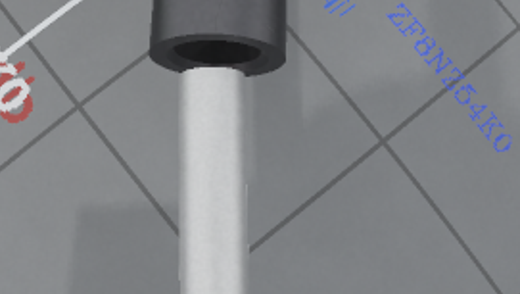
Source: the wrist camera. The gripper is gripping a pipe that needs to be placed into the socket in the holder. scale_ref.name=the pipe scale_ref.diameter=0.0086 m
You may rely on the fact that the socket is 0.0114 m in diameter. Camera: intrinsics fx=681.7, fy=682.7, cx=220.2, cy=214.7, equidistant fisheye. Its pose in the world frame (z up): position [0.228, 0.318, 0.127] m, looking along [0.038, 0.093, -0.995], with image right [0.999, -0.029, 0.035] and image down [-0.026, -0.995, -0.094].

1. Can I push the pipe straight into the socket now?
No. Tilt the pipe's rear end 3 degrees left, pivoting on its tip. Then push it straight in.

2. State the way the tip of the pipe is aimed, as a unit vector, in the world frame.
[0.02, 1.00, 0.01]

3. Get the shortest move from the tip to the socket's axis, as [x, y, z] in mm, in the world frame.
[0.6, 0.0, 0.7]

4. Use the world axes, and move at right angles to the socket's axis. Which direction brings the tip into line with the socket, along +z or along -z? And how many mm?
+z, 1 mm

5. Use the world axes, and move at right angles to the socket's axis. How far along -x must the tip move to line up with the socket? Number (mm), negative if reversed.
-1

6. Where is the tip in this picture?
(211, 76)

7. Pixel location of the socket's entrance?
(217, 57)

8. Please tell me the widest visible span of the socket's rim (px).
88 px

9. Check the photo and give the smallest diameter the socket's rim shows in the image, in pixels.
28 px

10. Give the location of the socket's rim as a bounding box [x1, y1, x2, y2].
[173, 42, 261, 71]

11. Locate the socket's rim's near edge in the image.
(218, 42)

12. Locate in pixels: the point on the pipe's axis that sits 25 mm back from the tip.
(214, 271)

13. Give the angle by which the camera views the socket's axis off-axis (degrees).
71 degrees

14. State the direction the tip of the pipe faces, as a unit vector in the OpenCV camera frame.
[-0.01, -1.00, 0.08]

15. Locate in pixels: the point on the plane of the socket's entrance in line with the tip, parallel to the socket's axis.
(212, 59)

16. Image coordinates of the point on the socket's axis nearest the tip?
(216, 75)
